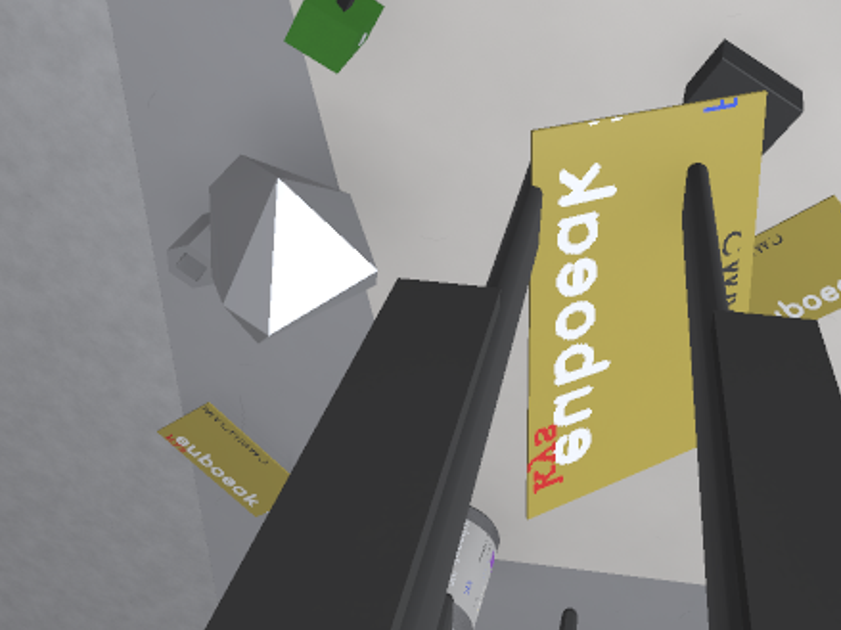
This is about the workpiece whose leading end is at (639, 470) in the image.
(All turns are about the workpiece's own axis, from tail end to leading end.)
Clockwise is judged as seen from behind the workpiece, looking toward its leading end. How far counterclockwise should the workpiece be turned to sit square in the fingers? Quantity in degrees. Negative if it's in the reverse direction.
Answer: -30.9
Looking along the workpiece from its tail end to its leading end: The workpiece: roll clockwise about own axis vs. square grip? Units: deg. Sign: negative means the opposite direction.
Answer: -30.9
